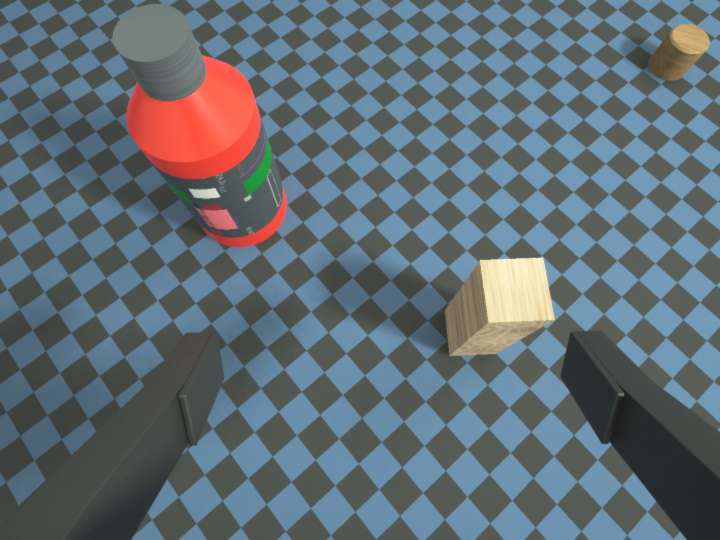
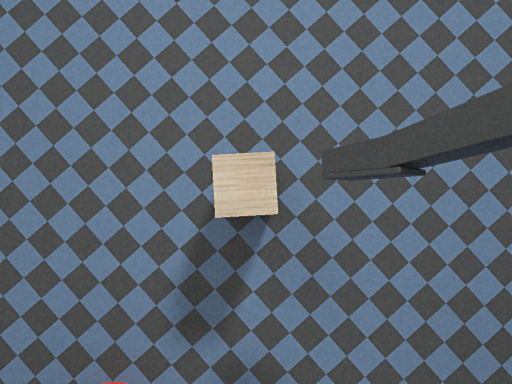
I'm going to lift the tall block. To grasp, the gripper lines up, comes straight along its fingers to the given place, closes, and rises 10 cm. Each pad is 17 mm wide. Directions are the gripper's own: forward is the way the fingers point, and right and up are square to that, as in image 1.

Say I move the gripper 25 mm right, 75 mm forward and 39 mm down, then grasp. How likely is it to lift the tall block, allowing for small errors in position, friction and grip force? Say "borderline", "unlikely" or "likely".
borderline

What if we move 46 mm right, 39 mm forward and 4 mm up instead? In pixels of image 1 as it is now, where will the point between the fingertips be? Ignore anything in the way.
(506, 285)

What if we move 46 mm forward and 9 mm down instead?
(384, 305)

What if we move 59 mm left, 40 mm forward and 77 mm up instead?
(205, 82)

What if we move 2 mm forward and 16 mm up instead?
(393, 307)

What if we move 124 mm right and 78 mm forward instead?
(647, 253)

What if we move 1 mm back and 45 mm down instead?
(388, 460)

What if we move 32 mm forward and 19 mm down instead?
(386, 345)

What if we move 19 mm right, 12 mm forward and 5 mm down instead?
(447, 345)
